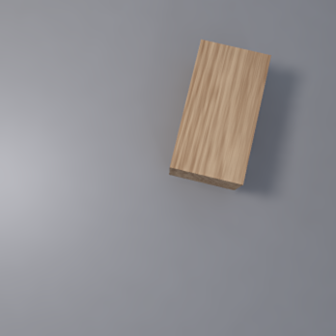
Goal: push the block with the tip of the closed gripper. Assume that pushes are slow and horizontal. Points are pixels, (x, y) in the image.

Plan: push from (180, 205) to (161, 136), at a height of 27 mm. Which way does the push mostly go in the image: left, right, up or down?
up

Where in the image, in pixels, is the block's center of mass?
(218, 117)

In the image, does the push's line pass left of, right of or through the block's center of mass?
Left of it

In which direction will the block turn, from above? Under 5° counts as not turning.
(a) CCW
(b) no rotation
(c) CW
c
